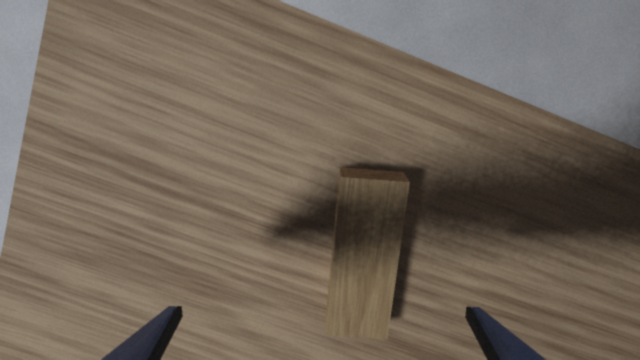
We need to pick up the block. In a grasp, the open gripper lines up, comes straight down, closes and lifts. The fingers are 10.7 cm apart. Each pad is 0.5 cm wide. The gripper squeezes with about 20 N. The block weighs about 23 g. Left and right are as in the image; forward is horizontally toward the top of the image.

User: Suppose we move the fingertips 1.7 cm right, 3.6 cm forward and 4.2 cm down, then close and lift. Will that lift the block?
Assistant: Yes.
